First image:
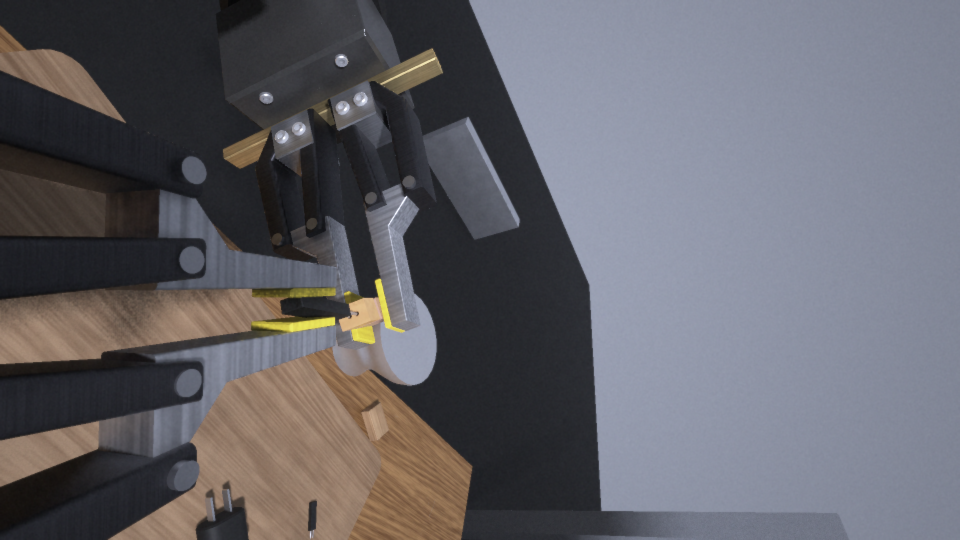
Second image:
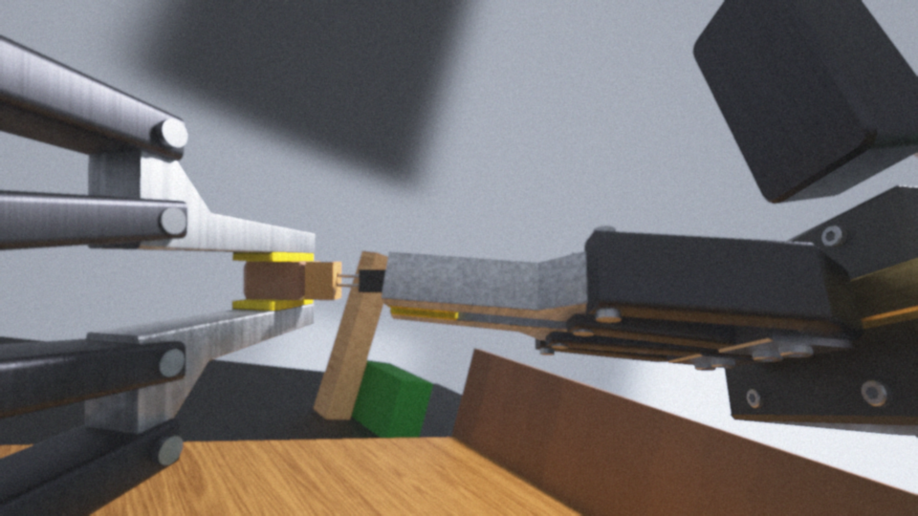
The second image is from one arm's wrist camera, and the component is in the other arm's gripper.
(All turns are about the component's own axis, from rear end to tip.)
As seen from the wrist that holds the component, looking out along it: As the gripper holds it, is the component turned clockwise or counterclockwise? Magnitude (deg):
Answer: 18° counterclockwise

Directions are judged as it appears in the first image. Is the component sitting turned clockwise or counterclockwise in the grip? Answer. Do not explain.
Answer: counterclockwise

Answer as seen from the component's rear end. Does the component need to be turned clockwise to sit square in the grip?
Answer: yes

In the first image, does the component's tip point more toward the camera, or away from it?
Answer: away
